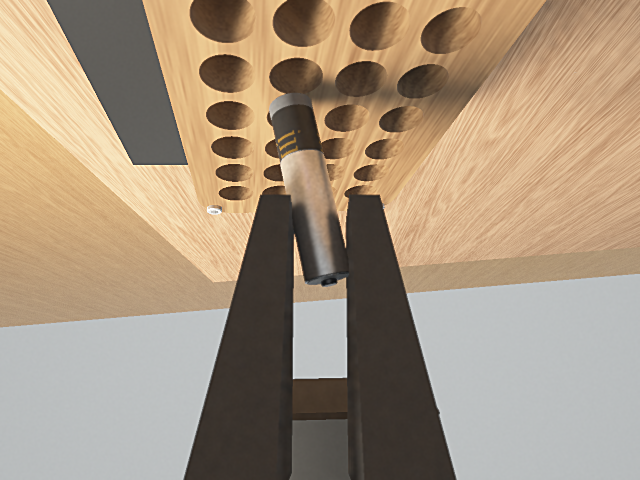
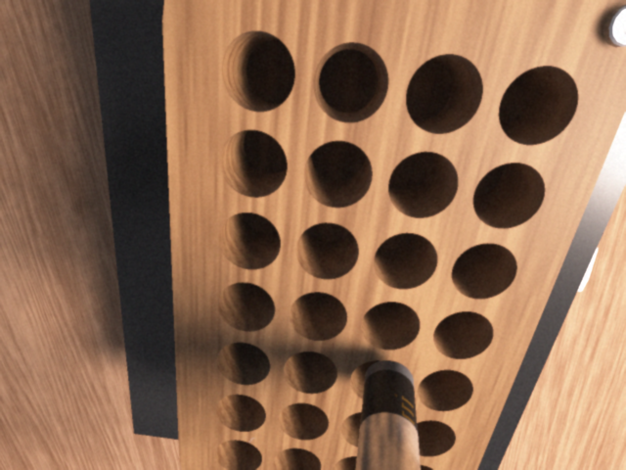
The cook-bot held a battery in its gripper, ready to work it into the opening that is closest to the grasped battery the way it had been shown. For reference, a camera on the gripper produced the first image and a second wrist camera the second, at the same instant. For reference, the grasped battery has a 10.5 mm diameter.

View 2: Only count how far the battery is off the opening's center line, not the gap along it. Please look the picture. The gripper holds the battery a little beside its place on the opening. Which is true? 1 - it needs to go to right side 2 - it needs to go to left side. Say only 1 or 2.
2
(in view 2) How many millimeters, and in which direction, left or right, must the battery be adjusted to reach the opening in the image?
2.6 mm, left
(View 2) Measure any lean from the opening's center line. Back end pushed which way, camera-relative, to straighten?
Away from the camera.
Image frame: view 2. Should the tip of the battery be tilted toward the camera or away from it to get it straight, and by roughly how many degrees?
Toward the camera, 5°
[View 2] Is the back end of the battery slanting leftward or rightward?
It slants leftward.
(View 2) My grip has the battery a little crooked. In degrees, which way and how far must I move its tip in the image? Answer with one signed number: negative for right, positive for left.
7°
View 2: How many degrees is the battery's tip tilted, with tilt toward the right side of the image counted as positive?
7°
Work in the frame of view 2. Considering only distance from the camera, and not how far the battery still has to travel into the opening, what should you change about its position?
Move it farther from the camera
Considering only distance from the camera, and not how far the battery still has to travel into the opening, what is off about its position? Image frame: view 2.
It is too close to the camera
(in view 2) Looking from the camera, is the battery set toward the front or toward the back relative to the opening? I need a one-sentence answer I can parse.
It is set toward the front.
